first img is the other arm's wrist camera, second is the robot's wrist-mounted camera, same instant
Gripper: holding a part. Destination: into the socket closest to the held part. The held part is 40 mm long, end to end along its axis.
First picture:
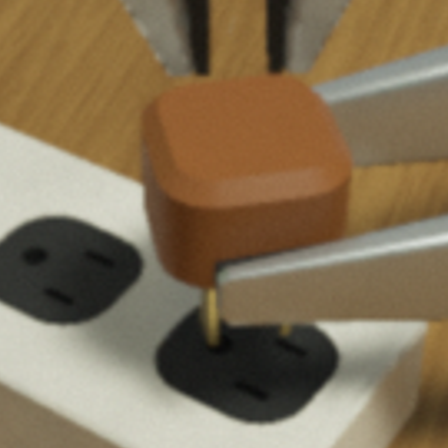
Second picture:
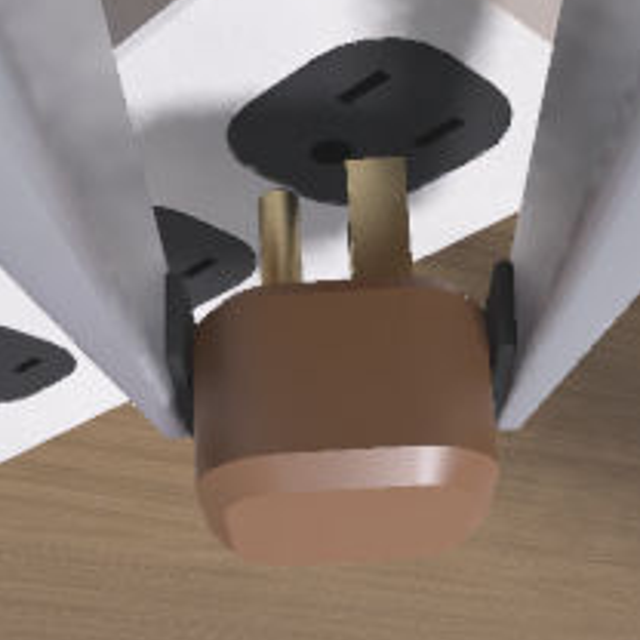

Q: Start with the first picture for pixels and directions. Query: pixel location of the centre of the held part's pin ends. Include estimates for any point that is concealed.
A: (238, 308)
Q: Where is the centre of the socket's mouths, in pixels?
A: (246, 357)
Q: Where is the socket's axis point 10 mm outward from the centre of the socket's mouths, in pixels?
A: (247, 316)
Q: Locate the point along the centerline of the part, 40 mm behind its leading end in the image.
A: (244, 126)
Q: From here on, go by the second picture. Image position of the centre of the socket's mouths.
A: (367, 130)
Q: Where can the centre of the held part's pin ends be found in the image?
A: (329, 194)
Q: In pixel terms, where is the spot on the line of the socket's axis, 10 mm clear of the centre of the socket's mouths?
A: (371, 208)
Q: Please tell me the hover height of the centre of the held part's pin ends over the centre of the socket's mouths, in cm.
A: 0.77 cm
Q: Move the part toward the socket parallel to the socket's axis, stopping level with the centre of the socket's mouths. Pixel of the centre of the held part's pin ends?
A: (327, 135)
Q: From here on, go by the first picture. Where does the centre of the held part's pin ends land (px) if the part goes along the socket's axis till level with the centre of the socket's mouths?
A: (238, 339)
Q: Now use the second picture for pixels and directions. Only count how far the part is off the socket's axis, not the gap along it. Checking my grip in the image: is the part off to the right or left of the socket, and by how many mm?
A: Left, 4.7 mm
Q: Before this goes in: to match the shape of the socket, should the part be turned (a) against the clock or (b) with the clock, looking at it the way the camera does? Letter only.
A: a
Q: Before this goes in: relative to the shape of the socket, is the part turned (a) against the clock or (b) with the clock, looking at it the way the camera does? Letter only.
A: b
